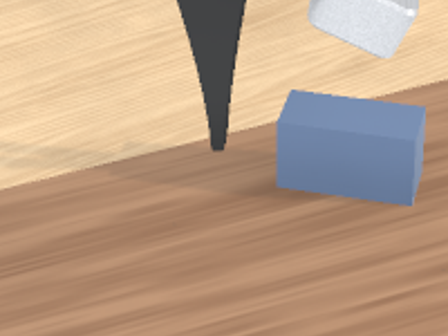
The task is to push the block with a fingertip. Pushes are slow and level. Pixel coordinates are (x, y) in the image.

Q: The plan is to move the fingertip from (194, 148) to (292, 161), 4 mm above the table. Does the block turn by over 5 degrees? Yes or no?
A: No
